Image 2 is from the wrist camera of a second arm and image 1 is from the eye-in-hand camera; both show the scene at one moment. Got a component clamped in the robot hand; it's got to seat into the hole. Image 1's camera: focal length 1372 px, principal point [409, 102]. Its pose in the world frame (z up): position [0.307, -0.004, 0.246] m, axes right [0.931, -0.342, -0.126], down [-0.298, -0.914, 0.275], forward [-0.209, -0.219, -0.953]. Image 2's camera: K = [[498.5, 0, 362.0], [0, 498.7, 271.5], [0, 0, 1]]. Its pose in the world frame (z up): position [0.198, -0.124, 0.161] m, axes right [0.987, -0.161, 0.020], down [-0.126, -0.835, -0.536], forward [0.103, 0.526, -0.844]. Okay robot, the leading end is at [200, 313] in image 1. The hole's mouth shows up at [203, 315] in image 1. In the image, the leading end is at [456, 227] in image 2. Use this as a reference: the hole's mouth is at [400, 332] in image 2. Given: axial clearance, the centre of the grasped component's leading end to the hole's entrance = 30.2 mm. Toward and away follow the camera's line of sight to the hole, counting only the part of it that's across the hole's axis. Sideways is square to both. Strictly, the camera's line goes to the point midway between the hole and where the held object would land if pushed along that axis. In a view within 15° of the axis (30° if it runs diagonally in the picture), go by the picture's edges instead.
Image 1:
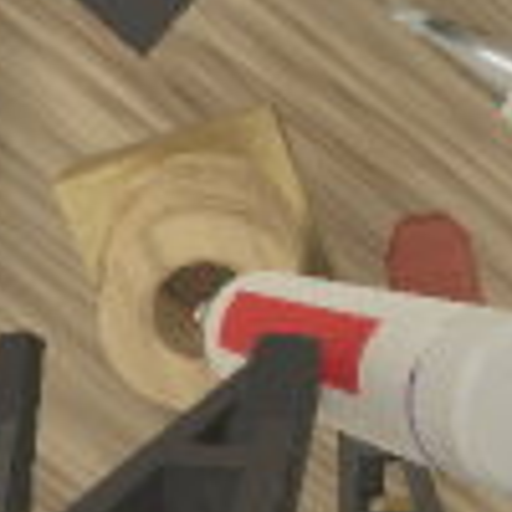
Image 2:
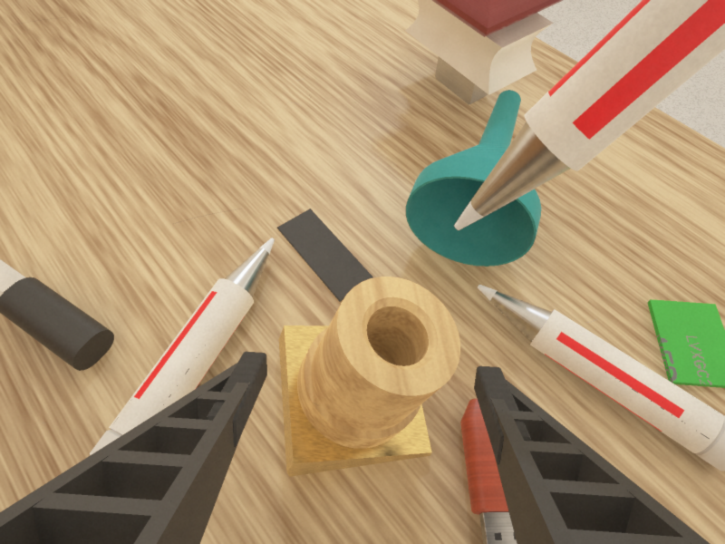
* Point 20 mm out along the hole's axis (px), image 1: [203, 359]
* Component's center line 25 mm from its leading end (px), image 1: [260, 330]
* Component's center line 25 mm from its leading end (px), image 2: [549, 144]
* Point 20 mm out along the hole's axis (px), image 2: [433, 291]
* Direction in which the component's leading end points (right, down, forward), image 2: [-0.60, 0.58, 0.55]
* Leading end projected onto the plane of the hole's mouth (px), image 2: [405, 297]
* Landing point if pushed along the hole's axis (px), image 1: [200, 251]

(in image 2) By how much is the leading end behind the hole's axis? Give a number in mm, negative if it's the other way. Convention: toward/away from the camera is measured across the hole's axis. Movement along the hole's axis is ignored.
9.8

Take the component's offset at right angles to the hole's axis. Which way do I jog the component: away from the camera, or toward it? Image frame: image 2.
toward

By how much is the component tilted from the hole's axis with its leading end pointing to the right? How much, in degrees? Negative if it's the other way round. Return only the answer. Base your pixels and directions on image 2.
-10

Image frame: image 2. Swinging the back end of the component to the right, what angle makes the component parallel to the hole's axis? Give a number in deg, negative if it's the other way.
-10

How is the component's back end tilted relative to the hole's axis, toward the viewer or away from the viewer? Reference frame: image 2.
Away

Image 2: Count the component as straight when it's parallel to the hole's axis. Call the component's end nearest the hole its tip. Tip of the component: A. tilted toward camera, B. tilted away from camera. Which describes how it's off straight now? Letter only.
A
